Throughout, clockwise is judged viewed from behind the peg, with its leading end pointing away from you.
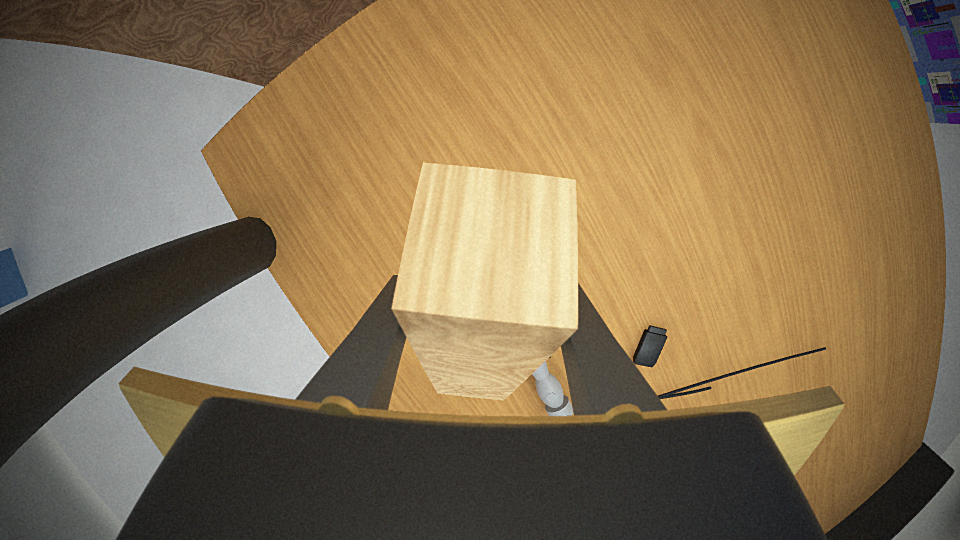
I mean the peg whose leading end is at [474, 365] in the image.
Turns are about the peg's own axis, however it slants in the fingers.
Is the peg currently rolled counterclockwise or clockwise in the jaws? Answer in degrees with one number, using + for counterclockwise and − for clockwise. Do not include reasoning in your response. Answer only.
-4.1

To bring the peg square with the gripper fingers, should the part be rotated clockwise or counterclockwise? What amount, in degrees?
4.1° counterclockwise
